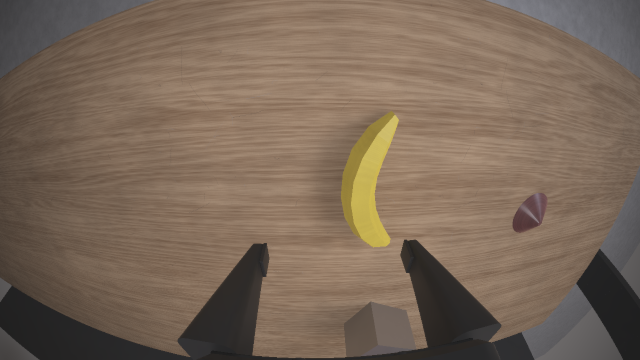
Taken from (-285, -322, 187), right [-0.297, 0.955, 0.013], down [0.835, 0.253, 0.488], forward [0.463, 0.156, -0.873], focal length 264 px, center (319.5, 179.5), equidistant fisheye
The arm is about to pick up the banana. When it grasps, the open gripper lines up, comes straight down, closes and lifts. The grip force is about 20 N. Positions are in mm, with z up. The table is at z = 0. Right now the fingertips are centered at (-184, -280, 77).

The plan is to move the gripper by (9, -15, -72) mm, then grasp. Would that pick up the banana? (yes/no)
no

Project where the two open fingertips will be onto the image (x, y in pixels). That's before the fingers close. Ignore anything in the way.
(261, 191) and (358, 190)
